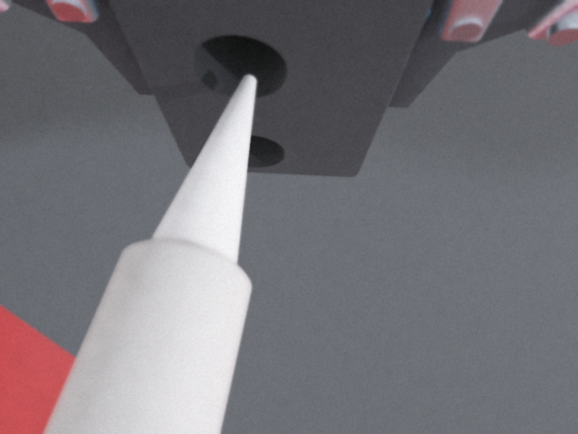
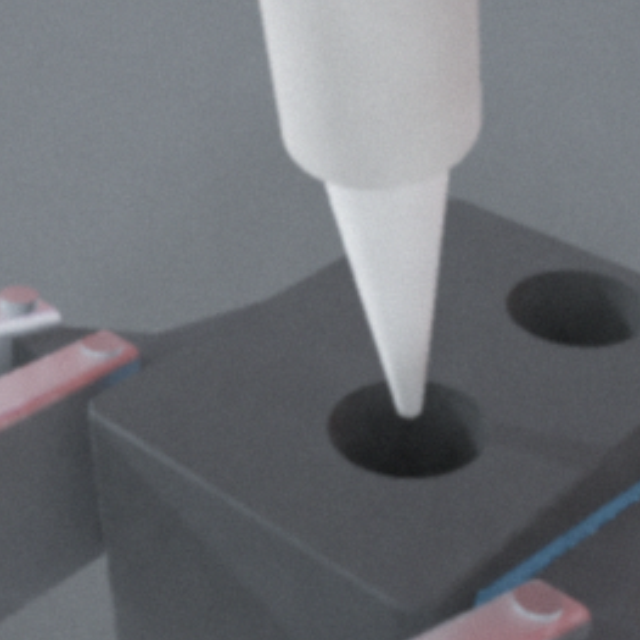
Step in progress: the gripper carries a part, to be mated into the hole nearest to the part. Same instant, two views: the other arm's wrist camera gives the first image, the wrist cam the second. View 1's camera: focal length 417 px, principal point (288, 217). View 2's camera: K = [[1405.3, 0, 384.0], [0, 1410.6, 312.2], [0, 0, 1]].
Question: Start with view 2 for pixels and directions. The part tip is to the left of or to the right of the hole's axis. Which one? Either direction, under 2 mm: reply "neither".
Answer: neither
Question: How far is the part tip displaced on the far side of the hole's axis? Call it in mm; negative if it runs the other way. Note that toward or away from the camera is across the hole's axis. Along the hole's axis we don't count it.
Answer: 2.6
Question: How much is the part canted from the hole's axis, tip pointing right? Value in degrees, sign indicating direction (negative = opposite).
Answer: 5
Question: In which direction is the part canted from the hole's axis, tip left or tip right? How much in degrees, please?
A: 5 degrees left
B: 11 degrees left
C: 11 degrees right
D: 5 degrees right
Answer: D
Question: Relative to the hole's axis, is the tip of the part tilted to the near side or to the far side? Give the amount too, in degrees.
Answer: Far side, 16 degrees
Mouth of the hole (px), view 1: (239, 70)
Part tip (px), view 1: (249, 80)
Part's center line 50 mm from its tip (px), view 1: (160, 359)
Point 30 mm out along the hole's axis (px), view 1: (223, 233)
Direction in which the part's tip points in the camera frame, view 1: [0.15, -0.81, 0.57]
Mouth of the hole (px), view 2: (408, 426)
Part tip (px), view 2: (409, 407)
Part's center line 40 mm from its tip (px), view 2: (381, 116)
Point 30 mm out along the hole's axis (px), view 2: (418, 164)
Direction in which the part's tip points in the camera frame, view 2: [0.07, 0.65, 0.75]
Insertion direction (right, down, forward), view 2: [-0.02, 0.84, 0.54]
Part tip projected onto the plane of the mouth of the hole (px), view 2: (409, 411)
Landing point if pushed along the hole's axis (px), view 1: (249, 78)
